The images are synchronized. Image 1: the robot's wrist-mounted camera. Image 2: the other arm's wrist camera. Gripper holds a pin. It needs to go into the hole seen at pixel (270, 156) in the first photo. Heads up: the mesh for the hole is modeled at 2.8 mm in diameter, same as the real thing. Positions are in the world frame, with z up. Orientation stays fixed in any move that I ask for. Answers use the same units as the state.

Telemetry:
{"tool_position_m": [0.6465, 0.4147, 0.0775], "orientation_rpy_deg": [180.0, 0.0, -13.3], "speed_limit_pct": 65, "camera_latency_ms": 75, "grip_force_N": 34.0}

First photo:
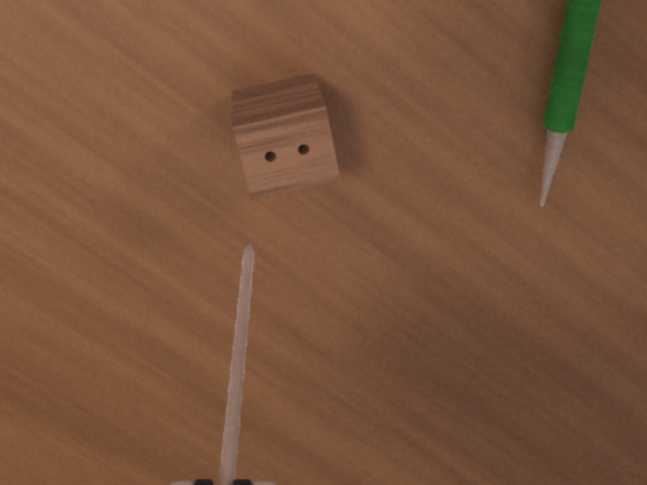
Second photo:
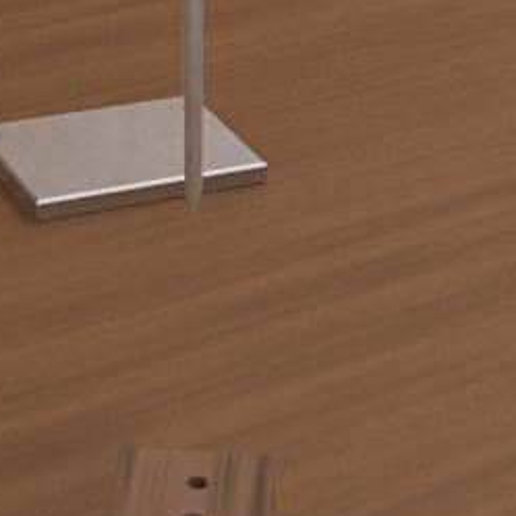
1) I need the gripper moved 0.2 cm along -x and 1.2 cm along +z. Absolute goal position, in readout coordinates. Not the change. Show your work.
Now at [0.6465, 0.4147, 0.0775]
Move by [-0.0020, 0.0000, 0.0120]
x: 0.6465 - 0.0020 = 0.6445
y: 0.4147 + 0.0000 = 0.4147
z: 0.0775 + 0.0120 = 0.0895
So: [0.6445, 0.4147, 0.0895]
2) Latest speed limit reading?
65%
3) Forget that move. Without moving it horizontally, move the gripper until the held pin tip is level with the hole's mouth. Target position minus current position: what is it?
[0.0000, 0.0000, -0.0348]
